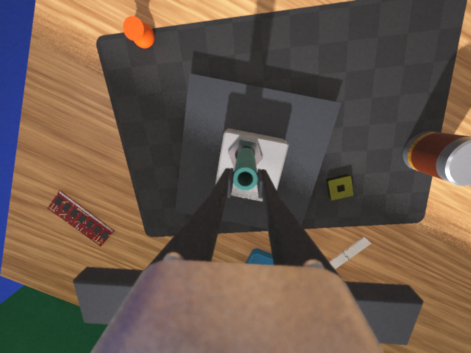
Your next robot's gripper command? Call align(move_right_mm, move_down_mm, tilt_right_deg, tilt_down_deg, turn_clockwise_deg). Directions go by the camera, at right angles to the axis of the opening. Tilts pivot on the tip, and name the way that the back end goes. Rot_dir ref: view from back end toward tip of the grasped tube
align(-1.1, 0.2, 0, 0, 0)
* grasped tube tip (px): (246, 156)
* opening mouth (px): (245, 155)
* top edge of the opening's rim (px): (245, 145)
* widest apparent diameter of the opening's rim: 20 px
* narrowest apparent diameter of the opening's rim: 19 px
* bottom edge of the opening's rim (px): (245, 165)
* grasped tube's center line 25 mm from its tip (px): (245, 162)
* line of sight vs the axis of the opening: 12°
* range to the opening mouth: 23.5 cm
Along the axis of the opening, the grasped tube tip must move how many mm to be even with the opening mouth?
Unclear when looking along the axis: roughly 2 to 26 mm. A side view would settle it.
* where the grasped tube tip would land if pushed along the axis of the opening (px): (246, 155)
